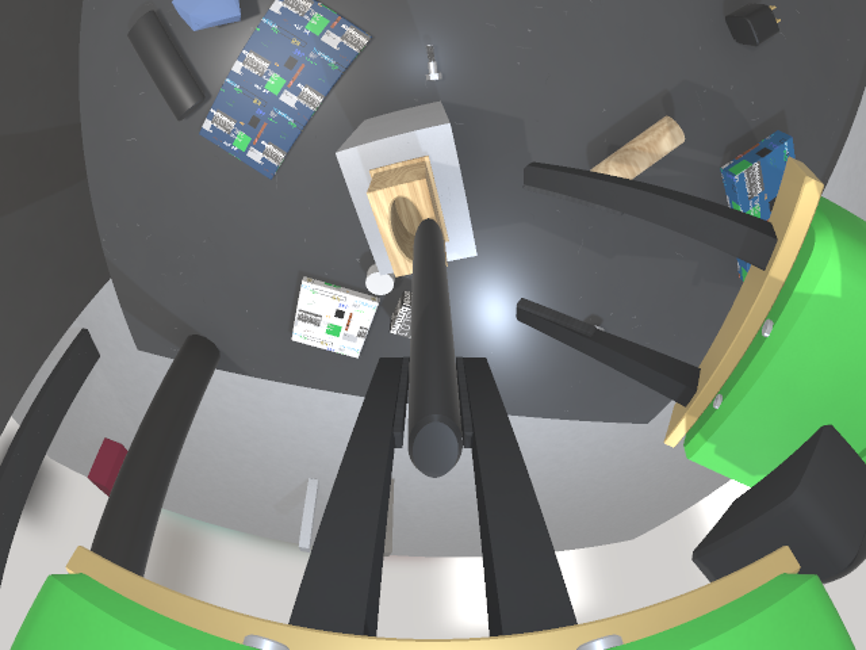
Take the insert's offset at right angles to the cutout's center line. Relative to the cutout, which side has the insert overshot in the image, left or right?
Right

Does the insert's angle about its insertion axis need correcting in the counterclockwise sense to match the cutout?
Yes.

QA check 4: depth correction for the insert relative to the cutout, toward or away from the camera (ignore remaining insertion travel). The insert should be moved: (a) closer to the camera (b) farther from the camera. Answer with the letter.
a
